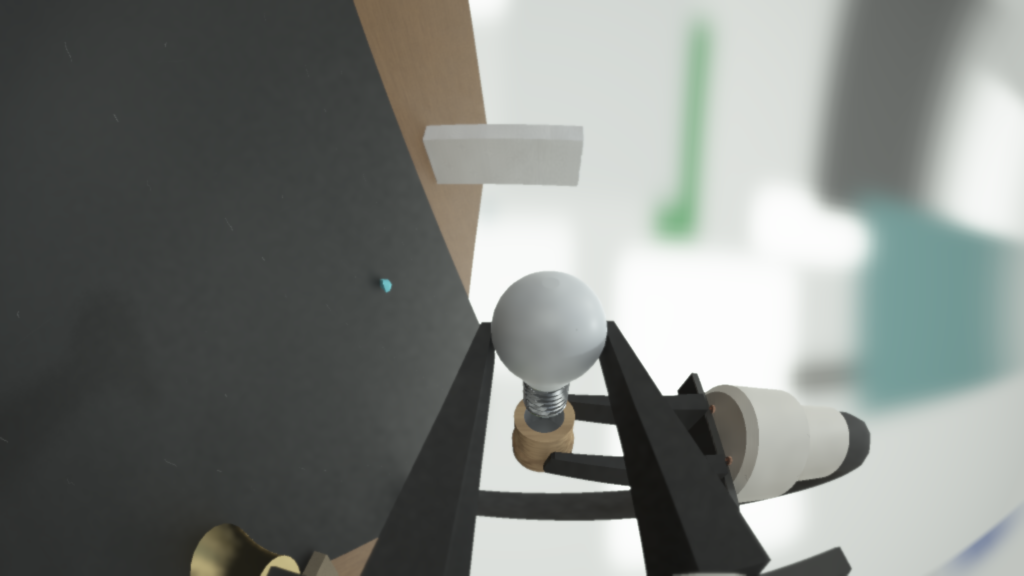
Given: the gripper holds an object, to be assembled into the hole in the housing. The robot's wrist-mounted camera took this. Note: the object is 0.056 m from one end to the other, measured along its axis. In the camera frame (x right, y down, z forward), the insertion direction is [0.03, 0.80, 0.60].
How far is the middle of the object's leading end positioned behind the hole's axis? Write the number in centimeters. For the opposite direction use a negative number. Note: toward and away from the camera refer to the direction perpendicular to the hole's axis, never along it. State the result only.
-1.08
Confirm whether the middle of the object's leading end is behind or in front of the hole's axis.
in front
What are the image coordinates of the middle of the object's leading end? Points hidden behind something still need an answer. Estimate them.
(545, 400)
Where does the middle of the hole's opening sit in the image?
(544, 415)
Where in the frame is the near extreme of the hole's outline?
(543, 432)
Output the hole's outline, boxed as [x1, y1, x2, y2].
[524, 399, 564, 432]
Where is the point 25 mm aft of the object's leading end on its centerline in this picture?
(547, 356)
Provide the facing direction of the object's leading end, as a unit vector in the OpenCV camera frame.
[0.03, 0.80, 0.60]
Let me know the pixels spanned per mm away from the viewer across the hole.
1.8
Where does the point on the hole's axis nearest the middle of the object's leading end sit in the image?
(546, 378)
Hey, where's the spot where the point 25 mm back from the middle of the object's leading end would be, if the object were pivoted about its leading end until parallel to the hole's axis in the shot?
(547, 356)
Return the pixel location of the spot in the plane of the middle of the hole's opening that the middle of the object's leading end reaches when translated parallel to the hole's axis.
(543, 436)
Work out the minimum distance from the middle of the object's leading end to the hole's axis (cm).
1.08
